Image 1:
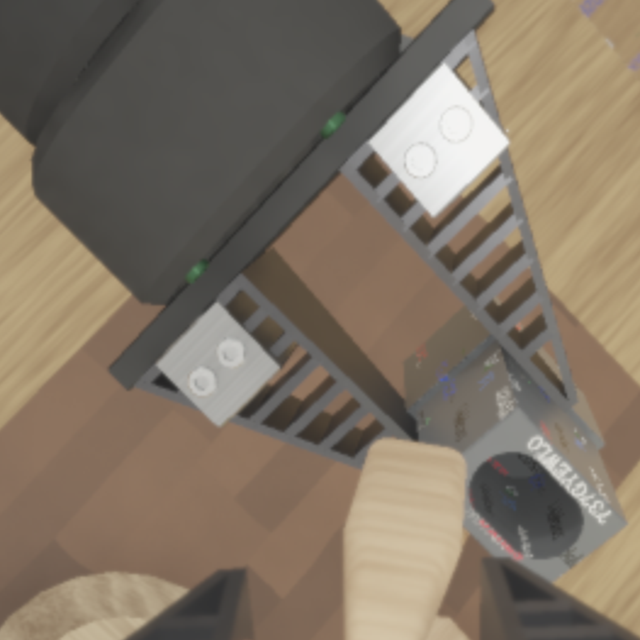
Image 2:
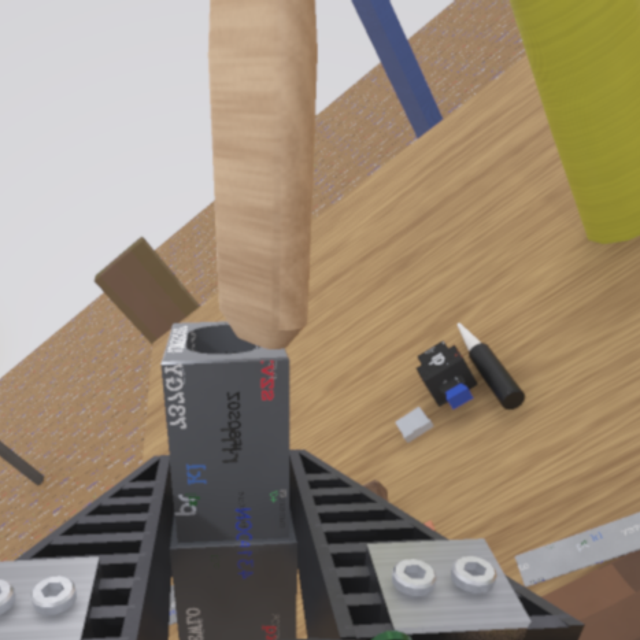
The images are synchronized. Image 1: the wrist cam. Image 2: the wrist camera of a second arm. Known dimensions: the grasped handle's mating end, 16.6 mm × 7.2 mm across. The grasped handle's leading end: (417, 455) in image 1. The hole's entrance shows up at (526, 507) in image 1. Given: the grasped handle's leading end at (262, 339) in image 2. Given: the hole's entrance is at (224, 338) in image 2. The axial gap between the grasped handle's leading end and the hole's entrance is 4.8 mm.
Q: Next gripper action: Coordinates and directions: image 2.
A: Tilt the grasped handle's back end 7 degrees away from the camera, pivoting on its leading end. Twist it 38 degrees clockwise, as seen from its back end. Move the grasped handle 6.5 mm left and 22.3 mm away from the camera. Then slide it straight in.
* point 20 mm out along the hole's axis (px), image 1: (540, 562)
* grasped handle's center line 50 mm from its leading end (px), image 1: (394, 582)
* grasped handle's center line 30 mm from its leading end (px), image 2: (261, 115)
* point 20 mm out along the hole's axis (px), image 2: (219, 225)
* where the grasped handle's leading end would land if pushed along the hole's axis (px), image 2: (262, 369)
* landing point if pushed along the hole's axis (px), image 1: (417, 444)
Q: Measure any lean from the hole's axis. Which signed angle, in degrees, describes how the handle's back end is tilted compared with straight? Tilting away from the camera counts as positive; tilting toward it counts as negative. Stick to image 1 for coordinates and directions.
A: -6°
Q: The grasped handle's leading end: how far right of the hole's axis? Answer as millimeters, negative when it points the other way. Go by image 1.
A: -17.1
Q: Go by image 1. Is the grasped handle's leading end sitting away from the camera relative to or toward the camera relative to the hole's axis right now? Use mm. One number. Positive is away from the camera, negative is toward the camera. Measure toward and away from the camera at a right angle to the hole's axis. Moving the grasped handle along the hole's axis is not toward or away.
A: -15.8
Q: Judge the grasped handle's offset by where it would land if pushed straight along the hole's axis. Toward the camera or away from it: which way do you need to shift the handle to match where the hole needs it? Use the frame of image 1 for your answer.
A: Away
